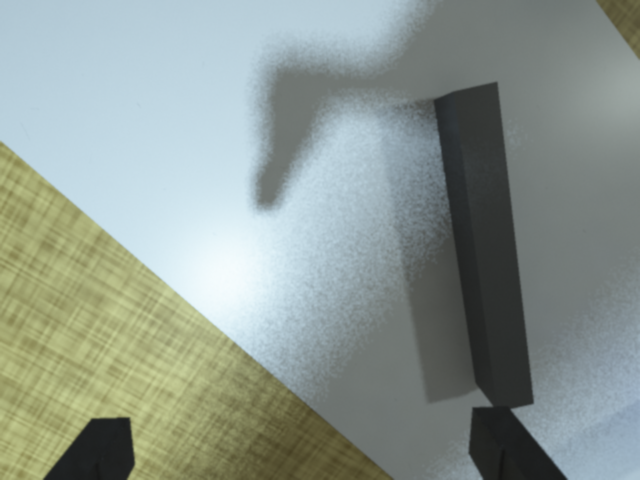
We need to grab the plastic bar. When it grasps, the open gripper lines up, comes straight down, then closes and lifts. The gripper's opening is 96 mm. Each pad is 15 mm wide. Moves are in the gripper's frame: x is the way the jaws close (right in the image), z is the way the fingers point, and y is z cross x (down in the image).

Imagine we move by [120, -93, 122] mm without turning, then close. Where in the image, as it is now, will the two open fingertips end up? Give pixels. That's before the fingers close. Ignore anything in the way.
[433, 127] and [603, 128]

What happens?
It's held firmly, and lifts cleanly.
